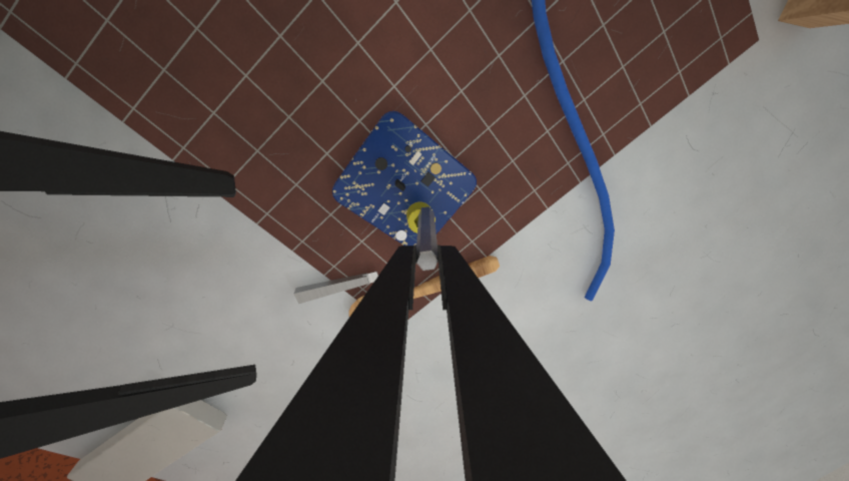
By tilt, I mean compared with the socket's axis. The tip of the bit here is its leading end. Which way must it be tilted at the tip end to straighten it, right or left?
left
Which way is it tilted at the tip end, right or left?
right
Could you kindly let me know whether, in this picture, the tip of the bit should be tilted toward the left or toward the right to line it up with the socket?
The tip should be tilted toward the left.
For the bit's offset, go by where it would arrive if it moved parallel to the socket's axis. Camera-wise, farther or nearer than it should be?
Nearer
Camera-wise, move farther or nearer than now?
Farther
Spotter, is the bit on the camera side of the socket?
Yes
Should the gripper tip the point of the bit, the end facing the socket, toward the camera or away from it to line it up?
Toward the camera
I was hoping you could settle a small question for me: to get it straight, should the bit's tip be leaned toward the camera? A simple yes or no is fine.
Yes
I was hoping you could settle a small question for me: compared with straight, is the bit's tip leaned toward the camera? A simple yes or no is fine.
No
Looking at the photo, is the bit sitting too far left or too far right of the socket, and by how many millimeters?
Too far right, 4.1 mm
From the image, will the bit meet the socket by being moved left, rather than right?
Yes
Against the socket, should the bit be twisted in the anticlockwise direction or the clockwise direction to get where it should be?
clockwise
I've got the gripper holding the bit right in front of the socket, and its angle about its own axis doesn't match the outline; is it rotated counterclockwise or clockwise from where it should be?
It's rotated 17° counterclockwise from where it should be.
